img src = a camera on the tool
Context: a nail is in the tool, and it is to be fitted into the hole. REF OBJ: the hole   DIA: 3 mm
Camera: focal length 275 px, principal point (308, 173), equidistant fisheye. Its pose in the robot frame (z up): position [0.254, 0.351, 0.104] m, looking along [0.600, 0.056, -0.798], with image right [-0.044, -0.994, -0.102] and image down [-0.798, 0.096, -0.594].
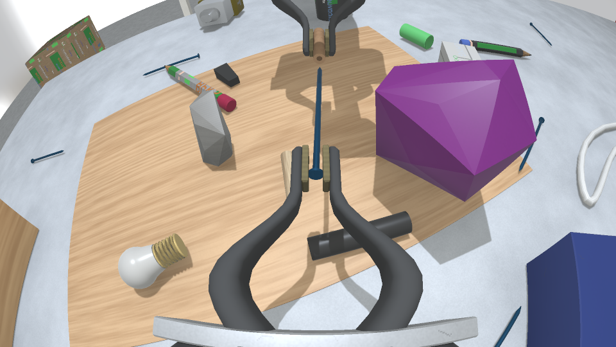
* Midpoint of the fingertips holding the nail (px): (315, 150)
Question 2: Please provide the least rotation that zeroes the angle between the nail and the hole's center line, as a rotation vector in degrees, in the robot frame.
[0, -6, 1]
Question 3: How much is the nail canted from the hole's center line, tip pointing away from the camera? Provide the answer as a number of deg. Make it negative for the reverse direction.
5.8
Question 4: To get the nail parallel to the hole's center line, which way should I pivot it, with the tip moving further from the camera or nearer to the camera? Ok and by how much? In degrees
Nearer, 5.8°
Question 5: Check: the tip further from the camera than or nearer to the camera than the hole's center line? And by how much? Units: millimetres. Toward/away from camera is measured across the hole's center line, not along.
Further, 4 mm
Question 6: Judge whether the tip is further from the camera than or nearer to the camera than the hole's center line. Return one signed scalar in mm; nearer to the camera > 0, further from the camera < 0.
-4
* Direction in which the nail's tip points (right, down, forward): [0.05, -0.78, 0.62]
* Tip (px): (319, 67)
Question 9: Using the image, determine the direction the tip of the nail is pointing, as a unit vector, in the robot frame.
[1.00, -0.09, -0.03]
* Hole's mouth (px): (319, 58)
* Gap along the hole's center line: 3 mm
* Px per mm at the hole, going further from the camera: 1.5
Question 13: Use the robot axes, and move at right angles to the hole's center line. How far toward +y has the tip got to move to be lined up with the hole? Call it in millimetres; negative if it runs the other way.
0
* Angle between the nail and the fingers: 8.1°
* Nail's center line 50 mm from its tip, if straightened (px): (320, 138)
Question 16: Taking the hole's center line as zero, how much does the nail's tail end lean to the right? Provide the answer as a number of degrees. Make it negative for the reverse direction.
-1.4
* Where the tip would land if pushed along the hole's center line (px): (319, 64)
